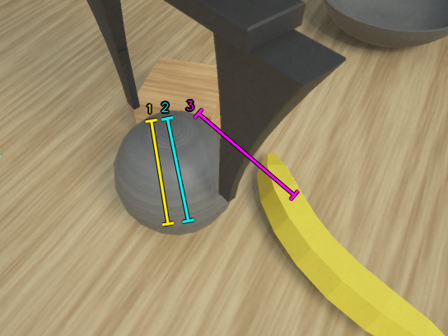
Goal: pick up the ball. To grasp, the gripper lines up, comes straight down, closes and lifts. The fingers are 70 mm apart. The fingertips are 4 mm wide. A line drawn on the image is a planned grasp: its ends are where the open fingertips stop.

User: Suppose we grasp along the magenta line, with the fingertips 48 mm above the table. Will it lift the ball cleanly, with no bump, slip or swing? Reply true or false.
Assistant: false
